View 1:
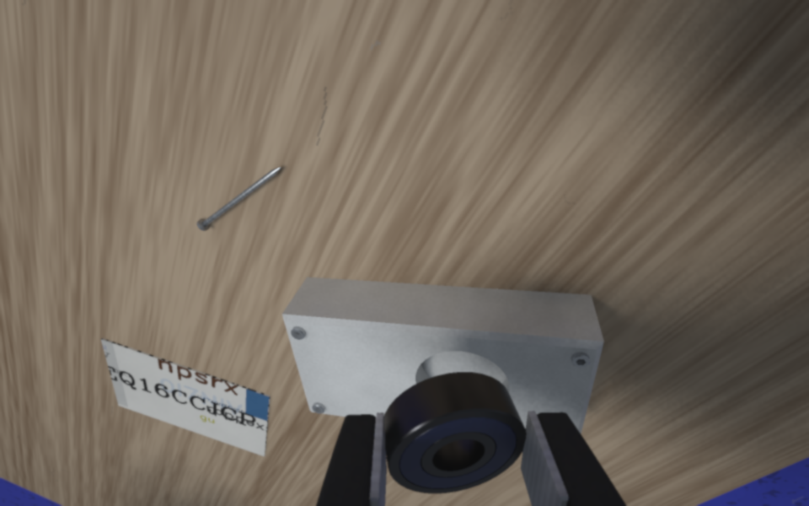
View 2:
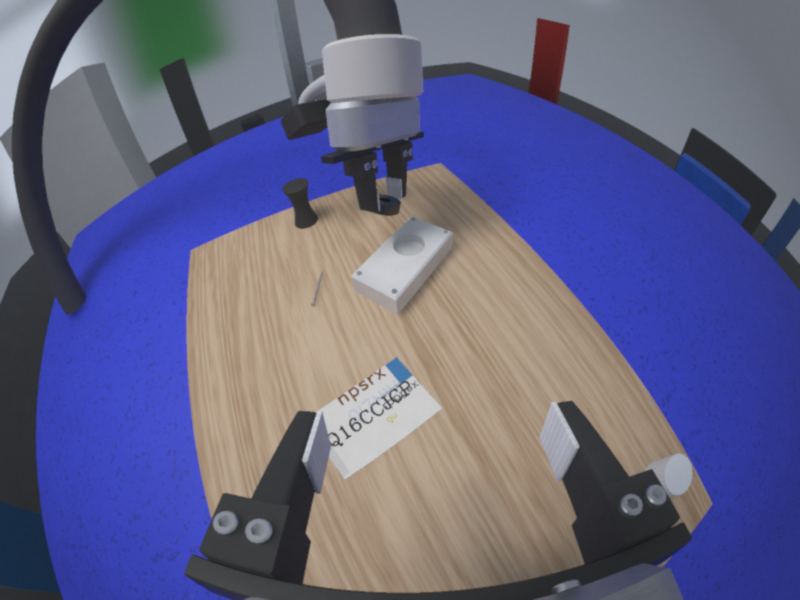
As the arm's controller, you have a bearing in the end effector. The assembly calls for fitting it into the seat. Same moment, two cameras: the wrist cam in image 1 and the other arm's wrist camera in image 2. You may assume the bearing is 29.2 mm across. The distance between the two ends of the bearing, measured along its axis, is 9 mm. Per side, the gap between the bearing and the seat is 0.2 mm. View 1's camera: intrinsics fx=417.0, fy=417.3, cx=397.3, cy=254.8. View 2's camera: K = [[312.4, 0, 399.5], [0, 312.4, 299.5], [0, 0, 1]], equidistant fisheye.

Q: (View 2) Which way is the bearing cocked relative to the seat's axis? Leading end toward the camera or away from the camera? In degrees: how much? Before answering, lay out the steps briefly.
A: Leading end at (383, 209)
10 mm back along its center line: (384, 198)
If it were straight, that would be at (382, 200)
The difference has a component of 1.7 px away from the camera
At about 0.65 px/mm, that's 1.7 / 0.65 = 2.6 mm
Its back end leans asin(2.6 / 10) = 15° that way, so its leading end points toward the camera
=> Toward, 15°

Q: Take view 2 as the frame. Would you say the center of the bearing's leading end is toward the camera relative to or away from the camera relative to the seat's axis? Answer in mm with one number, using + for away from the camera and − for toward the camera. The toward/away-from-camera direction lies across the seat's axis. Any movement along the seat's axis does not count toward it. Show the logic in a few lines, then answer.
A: View 2: leading end at (383, 209), seat at (408, 244)
View 1: leading end at (447, 417), seat at (461, 385)
Let g be the gap along the axis, d the offset away from view 2's camera, and s the offset to the right in view 2
s ≈ -20.7 mm
In view 2 it looks 32.7 mm out along the axis: 0.72 g + 0.69 d + 0.03 s = 32.7
In view 1 it looks 7.2 mm out along the axis: 0.76 g - 0.43 d + 0.48 s = 7.2
Solving: g = 31.4 mm, d = 15.6 mm
=> 15.6

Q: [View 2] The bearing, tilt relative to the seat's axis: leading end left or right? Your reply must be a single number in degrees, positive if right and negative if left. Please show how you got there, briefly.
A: Leading end at (383, 209)
10 mm back along its center line: (384, 198)
If it were straight, that would be at (382, 200)
The difference has a component of 2.9 px right
At about 1.15 px/mm, that's 2.9 / 1.15 = 2.5 mm
Its back end leans asin(2.5 / 10) = 14° that way, so its leading end points left
=> -14

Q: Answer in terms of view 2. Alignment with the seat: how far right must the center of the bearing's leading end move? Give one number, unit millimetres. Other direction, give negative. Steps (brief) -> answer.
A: Leading end at (383, 209), seat at (408, 244)
Gap along the axis ≈ 31.4 mm
Pushed straight in, it lands at (385, 235)
Its miss has a component of 22.1 px left
Scale that way ≈ 1.07 px/mm
Offset = 22.1 / 1.07 = 20.7 mm
=> 20.7
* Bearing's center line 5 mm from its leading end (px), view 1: (453, 437)
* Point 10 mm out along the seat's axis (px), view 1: (458, 411)
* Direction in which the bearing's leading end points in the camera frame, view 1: [-0.16, -0.55, 0.82]
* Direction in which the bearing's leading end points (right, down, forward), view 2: [-0.19, 0.78, 0.60]
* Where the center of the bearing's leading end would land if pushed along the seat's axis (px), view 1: (459, 322)
